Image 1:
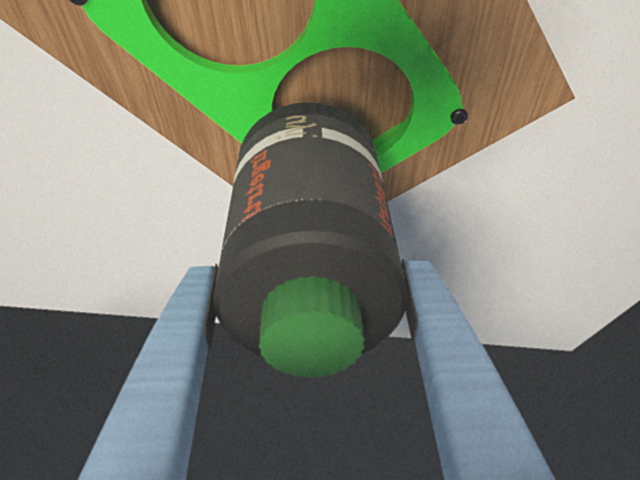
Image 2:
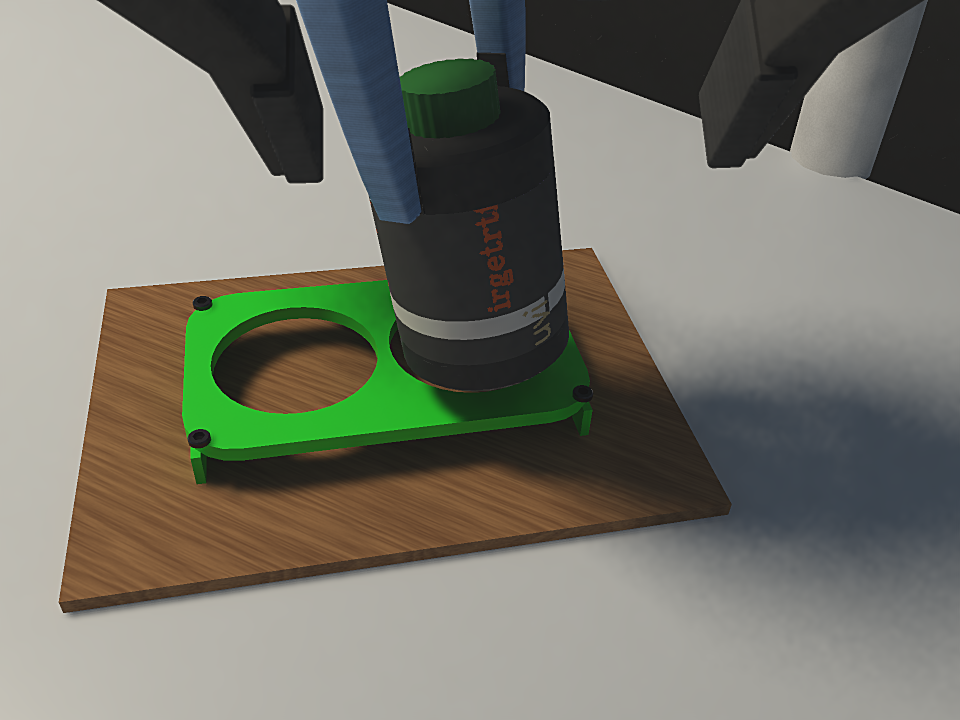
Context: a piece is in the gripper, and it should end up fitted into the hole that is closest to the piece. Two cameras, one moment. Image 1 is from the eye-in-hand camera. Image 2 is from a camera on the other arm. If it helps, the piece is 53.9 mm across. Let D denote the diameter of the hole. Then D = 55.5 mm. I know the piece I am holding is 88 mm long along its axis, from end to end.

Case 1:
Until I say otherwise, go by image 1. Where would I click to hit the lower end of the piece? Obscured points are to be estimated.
(307, 164)

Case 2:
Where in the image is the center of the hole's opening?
(342, 113)

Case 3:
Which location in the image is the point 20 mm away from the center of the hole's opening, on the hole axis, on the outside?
(346, 146)

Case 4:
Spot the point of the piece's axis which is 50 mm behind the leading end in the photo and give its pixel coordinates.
(309, 248)

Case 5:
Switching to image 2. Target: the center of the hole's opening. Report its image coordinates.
(468, 339)

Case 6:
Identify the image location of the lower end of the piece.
(486, 343)

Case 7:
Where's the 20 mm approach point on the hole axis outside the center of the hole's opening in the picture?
(470, 292)

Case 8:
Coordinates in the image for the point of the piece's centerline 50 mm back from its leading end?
(465, 204)

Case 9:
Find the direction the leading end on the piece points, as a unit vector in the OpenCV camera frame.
[0.13, 0.80, 0.58]

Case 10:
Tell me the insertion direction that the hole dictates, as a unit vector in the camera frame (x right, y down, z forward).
[-0.04, 0.76, 0.65]

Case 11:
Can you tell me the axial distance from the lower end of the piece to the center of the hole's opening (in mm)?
14 mm

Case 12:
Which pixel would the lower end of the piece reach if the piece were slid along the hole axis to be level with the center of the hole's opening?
(484, 375)

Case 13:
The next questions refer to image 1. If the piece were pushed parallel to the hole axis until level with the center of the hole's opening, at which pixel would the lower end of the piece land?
(306, 141)

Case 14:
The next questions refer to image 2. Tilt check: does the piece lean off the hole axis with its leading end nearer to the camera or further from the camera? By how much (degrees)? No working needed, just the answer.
nearer, 4 deg

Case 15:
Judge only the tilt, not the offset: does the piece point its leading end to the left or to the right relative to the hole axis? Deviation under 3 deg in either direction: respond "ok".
right

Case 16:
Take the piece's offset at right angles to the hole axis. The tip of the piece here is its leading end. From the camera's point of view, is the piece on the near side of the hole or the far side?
The near side.
